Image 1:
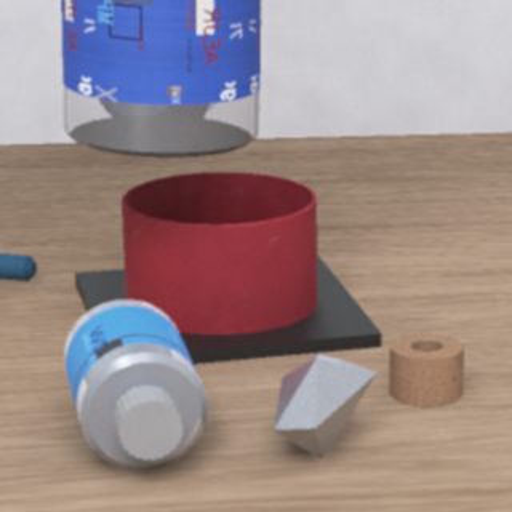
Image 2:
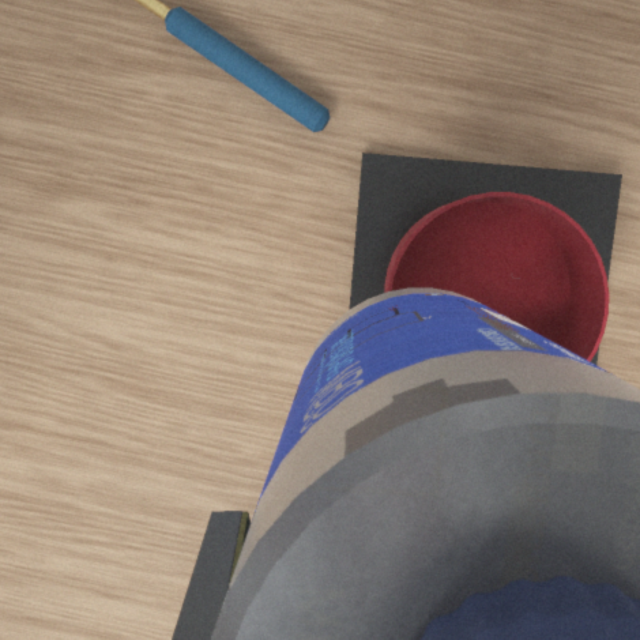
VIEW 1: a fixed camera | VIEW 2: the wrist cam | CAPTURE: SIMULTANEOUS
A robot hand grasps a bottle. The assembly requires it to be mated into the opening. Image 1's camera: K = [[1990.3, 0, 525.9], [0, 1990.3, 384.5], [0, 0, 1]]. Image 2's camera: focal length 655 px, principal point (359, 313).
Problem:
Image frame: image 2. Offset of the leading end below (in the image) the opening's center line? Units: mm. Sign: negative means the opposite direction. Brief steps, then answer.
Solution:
Leading end at (418, 406), opening at (497, 304)
Gap along the axis ≈ 29.4 mm
Pushed straight in, it lands at (412, 380)
Its miss has a component of 76.2 px down in the image
Scale that way ≈ 3.28 px/mm
Offset = 76.2 / 3.28 = 23.2 mm
Answer: 23.2

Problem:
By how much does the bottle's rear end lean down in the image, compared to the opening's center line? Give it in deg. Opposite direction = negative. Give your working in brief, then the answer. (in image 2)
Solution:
Leading end at (418, 406)
50 mm back along its center line: (445, 478)
If it were straight, that would be at (435, 479)
The difference has a component of 1.4 px up in the image
At about 5.25 px/mm, that's 1.4 / 5.25 = 0.3 mm
Its rear end leans asin(0.3 / 50) = 0° that way
Answer: 0

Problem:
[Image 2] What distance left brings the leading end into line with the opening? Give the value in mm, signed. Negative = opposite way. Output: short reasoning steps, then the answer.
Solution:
Leading end at (418, 406), opening at (497, 304)
Gap along the axis ≈ 29.4 mm
Pushed straight in, it lands at (412, 380)
Its miss has a component of 83.7 px left
Scale that way ≈ 3.34 px/mm
Offset = 83.7 / 3.34 = 25.1 mm
Answer: -25.1

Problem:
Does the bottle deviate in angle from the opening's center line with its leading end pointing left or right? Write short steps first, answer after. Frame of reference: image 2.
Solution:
Leading end at (418, 406)
50 mm back along its center line: (445, 478)
If it were straight, that would be at (435, 479)
The difference has a component of 10.8 px right
At about 5.48 px/mm, that's 10.8 / 5.48 = 2.0 mm
Its rear end leans asin(2.0 / 50) = 2° that way, so its leading end points left
Answer: left
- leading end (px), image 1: (162, 135)
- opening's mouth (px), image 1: (219, 197)
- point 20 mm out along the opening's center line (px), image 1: (218, 140)
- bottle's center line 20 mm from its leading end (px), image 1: (162, 73)
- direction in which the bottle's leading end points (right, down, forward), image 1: [-0.06, 0.94, 0.35]
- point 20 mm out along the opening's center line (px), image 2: (510, 313)
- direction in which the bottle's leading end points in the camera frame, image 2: [-0.01, -0.12, 0.99]
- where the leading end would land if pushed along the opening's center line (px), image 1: (165, 222)
